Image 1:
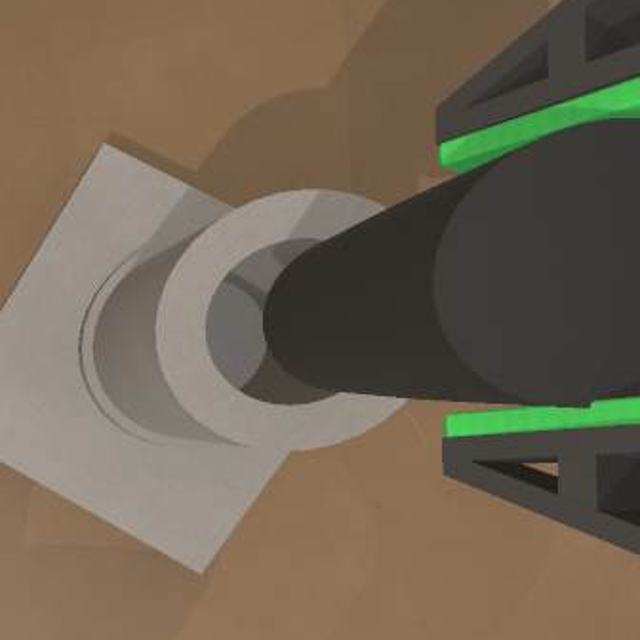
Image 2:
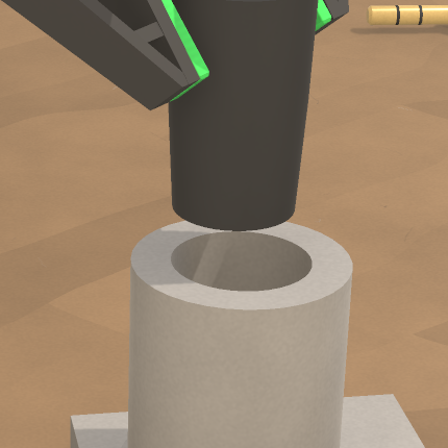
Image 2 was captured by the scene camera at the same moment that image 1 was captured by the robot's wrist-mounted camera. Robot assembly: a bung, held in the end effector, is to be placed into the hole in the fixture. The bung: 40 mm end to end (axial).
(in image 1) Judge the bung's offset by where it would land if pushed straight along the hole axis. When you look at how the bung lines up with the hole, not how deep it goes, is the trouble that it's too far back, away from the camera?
Yes
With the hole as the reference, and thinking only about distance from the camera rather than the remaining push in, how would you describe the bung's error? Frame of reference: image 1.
Further from the camera than the target
